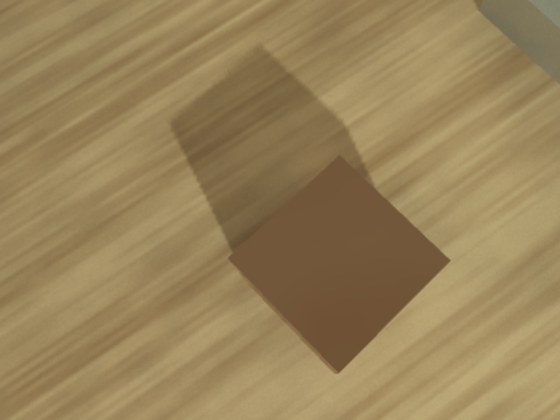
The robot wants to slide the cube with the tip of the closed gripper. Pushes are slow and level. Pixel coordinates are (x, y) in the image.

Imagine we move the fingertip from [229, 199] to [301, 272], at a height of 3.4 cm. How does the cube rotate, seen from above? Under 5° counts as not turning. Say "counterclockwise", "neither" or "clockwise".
counterclockwise
